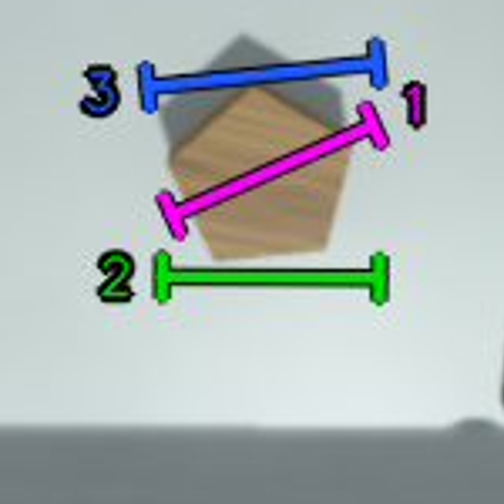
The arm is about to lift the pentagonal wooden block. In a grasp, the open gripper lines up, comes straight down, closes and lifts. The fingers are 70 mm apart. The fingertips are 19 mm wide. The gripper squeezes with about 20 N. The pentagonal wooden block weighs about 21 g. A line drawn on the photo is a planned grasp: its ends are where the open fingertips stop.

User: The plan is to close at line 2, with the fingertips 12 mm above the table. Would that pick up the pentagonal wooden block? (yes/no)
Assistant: no
